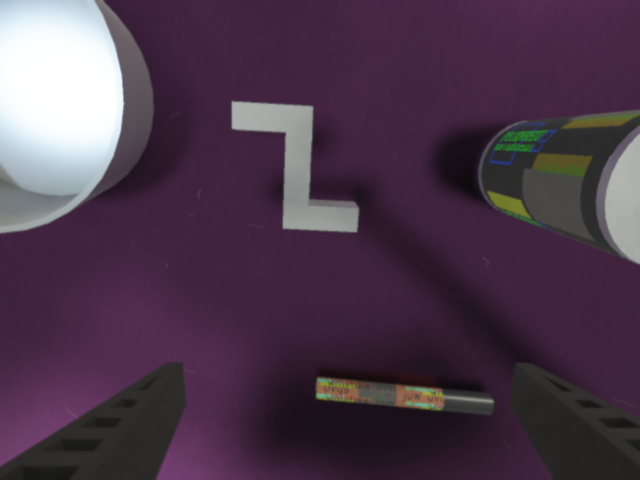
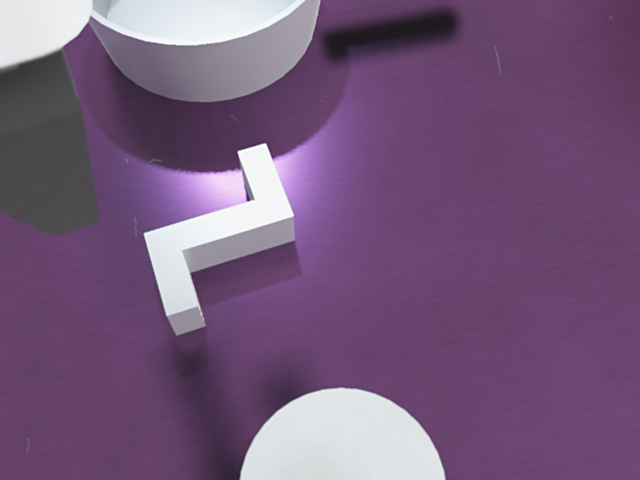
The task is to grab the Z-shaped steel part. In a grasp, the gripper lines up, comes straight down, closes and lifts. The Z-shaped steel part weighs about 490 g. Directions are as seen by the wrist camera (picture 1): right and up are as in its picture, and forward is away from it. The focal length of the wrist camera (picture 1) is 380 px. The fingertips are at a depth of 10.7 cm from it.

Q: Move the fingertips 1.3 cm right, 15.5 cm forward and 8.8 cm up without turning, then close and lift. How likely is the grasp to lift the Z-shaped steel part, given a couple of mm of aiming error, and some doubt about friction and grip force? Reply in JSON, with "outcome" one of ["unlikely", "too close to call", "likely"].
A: {"outcome": "too close to call"}
